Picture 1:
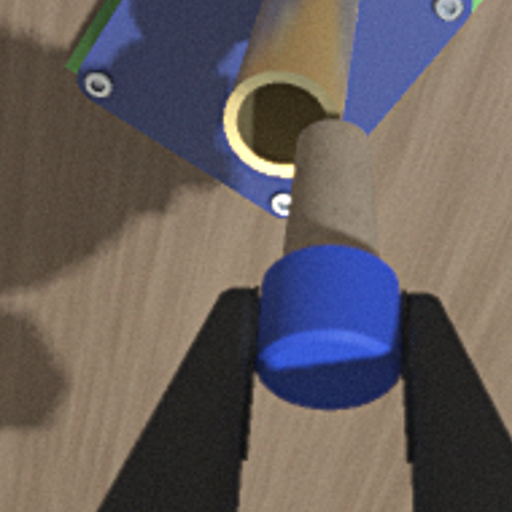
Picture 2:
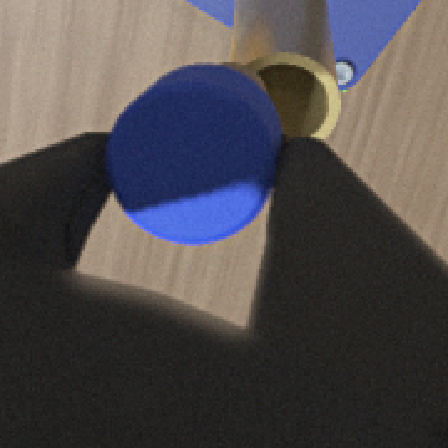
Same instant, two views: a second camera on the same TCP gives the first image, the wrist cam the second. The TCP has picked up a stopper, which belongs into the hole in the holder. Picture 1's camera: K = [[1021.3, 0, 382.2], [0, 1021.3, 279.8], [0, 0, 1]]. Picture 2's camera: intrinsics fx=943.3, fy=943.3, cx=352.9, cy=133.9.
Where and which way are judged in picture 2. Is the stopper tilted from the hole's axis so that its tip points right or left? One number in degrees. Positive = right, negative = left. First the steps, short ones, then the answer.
Tip at (231, 98)
30 mm back along its center line: (206, 139)
If it were straight, that would be at (222, 197)
The difference has a component of 16.9 px left
At about 7.45 px/mm, that's 16.9 / 7.45 = 2.3 mm
Its back end leans asin(2.3 / 30) = 4° that way, so its tip points right
=> 4
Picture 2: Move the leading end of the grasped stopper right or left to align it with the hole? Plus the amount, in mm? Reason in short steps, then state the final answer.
Tip at (231, 98), hole at (283, 105)
Gap along the axis ≈ 1.9 mm
Pushed straight in, it lands at (231, 93)
Its miss has a component of 52.4 px left
Scale that way ≈ 6.0 px/mm
Offset = 52.4 / 6.0 = 8.7 mm
=> right, 8.7 mm
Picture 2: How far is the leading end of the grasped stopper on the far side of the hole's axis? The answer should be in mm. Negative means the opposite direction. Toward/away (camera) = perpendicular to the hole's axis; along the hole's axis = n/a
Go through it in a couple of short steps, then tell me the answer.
Picture 2: tip at (231, 98), hole at (283, 105)
Picture 1: tip at (333, 146), hole at (282, 125)
Let g be the gap along the axis, d the offset away from picture 2's camera, and s the offset to the right in picture 2
s ≈ -8.7 mm
In picture 2 it looks -1.2 mm out along the axis: 0.46 g + 0.89 d + 0.05 s = -1.2
In picture 1 it looks 1.3 mm out along the axis: 0.48 g - 0.87 d + 0.14 s = 1.3
Solving: g = 1.9 mm, d = -1.8 mm
=> -1.8
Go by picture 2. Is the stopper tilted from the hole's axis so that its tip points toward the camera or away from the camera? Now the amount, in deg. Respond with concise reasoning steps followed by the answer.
Tip at (231, 98)
30 mm back along its center line: (206, 139)
If it were straight, that would be at (222, 197)
The difference has a component of 53.2 px toward the camera
At about 6.3 px/mm, that's 53.2 / 6.3 = 8.4 mm
Its back end leans asin(8.4 / 30) = 16° that way, so its tip points away from the camera
=> away, 16°
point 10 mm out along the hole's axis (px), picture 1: (275, 154)
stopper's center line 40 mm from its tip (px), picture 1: (329, 349)
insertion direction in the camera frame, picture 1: [0.03, -0.59, 0.81]
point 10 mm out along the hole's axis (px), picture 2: (283, 134)
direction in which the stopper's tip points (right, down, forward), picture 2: [-0.02, -0.22, 0.98]
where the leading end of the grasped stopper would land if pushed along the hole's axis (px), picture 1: (334, 140)
